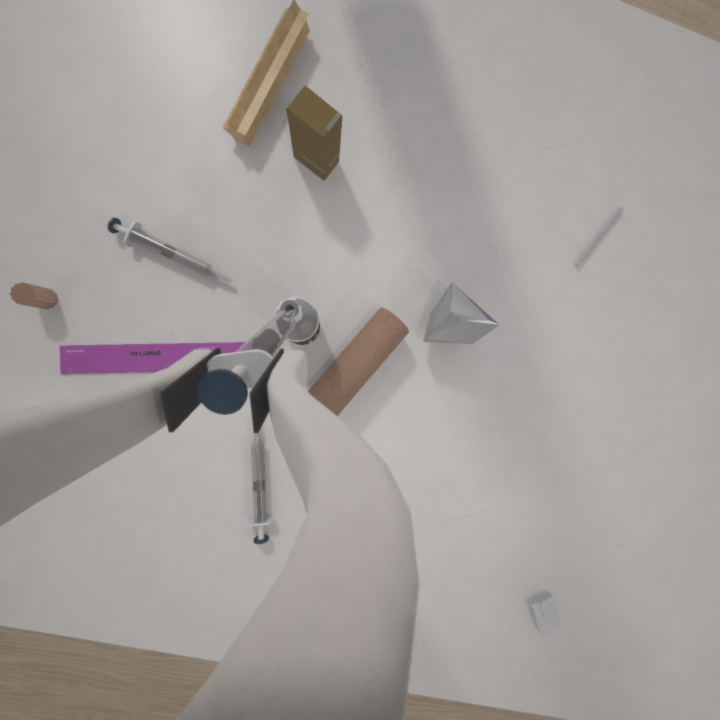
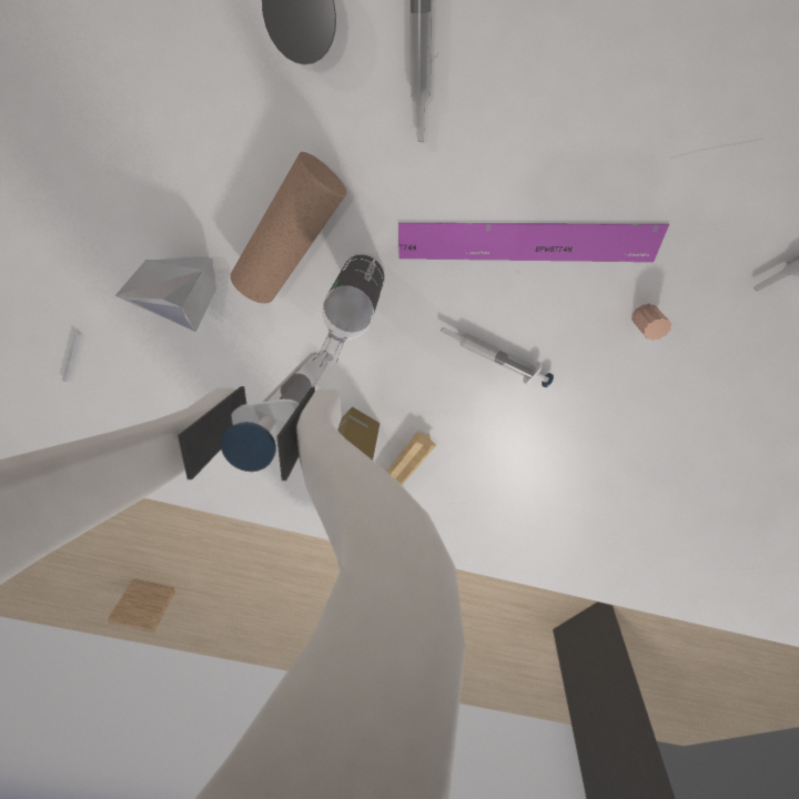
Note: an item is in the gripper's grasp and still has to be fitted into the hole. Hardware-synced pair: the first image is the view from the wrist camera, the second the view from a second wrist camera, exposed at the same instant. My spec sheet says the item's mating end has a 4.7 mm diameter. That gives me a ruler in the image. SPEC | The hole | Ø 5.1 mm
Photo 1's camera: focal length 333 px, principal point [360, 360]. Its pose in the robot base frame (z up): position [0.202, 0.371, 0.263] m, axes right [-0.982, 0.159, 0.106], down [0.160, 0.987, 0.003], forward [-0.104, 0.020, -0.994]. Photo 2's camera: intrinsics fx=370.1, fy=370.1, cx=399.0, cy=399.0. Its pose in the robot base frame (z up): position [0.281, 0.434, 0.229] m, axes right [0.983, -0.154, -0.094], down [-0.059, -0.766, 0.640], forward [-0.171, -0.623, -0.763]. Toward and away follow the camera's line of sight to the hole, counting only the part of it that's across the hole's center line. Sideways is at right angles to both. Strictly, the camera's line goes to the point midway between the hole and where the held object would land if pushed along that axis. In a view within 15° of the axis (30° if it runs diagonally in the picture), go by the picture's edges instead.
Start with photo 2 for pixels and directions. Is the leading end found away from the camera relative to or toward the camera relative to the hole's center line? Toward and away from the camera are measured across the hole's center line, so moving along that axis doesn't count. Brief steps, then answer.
Leading end at [324, 354], hole at [328, 357]
Gap along the axis ≈ 0.8 mm
Pushed straight in, it lands at [324, 353]
Its miss has a component of 2.4 px toward the camera
Scale that way ≈ 1.63 px/mm
Offset = 2.4 / 1.63 = 1.5 mm
Final answer: toward
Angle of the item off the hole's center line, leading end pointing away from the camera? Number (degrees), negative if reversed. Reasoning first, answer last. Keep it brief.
If it were straight, the item would be seen about 37° from end-on
It's seen about 17° from end-on
Its rear end leans 37 - 17 = 20° toward the camera, so its leading end points away from the camera
Final answer: 20
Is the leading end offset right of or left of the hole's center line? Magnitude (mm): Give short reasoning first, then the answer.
Leading end at [324, 354], hole at [328, 357]
Gap along the axis ≈ 0.8 mm
Pushed straight in, it lands at [324, 353]
Its miss has a component of 4.7 px left
Scale that way ≈ 2.09 px/mm
Offset = 4.7 / 2.09 = 2.2 mm
Final answer: left, 2.2 mm
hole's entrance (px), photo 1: [289, 309]
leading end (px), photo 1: [291, 313]
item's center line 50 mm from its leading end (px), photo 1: [268, 339]
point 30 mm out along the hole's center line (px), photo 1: [282, 299]
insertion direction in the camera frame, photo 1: [-0.11, 0.00, 0.99]
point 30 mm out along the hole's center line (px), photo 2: [311, 395]
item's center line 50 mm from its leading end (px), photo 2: [298, 385]
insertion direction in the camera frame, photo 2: [0.09, -0.64, 0.76]
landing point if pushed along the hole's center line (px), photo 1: [292, 313]
